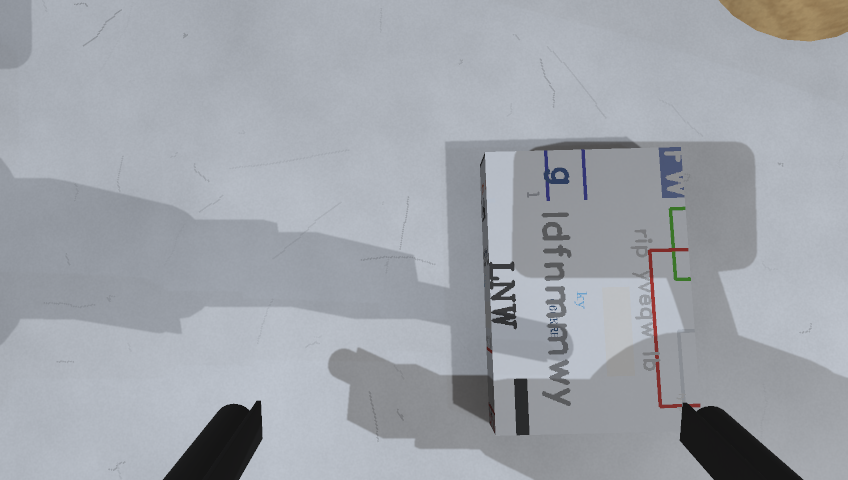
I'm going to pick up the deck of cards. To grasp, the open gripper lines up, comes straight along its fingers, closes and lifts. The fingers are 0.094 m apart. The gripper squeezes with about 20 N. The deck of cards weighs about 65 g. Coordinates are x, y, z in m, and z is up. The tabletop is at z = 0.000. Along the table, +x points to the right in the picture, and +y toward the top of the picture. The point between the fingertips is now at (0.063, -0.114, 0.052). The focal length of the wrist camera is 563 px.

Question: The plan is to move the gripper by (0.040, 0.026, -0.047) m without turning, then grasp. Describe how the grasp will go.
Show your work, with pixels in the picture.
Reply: Open fingertips: (437, 301) and (738, 302)
Their height above the table: 0.005 m
Way in: clear.
The fingers overlap it by 0.013 m from their tips.
Width at the pads: 0.058 m
Once gripped, the pads press on it head-on.
Weight: about 65 g
Center of mass: (582, 288)
The pads can hold that.
Answer: It's held firmly, and lifts cleanly.

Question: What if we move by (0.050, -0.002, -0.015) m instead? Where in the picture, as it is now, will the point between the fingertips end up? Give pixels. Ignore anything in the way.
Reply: (666, 417)

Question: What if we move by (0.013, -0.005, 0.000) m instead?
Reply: (530, 444)
